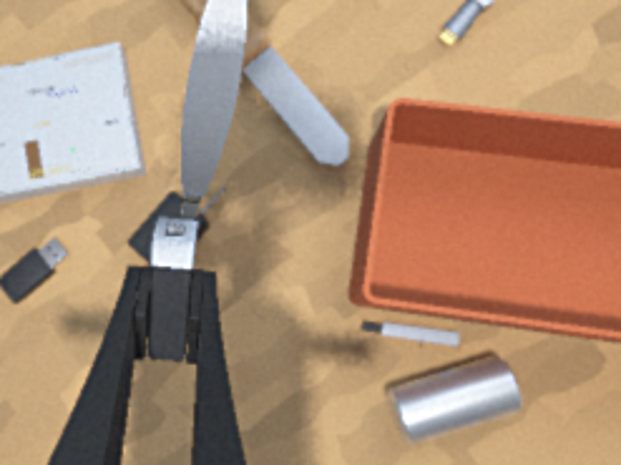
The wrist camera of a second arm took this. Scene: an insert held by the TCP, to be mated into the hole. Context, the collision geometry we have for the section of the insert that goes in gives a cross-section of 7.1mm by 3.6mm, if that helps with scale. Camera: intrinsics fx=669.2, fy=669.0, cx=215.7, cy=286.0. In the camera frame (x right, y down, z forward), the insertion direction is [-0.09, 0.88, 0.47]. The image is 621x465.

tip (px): (189, 214)
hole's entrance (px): (175, 229)
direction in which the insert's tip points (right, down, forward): [-0.19, 0.91, 0.37]
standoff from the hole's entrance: 5.0 mm
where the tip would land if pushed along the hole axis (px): (188, 235)
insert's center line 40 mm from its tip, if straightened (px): (204, 19)
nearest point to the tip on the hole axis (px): (177, 209)
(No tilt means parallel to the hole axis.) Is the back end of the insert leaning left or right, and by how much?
Right, 6°
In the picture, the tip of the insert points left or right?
left
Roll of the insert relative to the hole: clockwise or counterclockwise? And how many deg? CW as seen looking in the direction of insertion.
Hard to tell from this view: probably between 27° clockwise and 9° counterclockwise. I'd look again from closer, or from another side.
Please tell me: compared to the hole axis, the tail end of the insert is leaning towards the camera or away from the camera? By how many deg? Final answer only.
away, 6°
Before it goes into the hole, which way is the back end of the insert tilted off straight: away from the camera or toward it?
The back end is tilted 6° away from the camera.
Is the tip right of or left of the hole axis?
right
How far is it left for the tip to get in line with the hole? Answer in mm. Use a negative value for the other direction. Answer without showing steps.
2.8
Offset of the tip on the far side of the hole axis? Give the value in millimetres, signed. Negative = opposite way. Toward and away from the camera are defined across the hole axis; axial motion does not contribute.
-2.5
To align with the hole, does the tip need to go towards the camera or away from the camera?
away
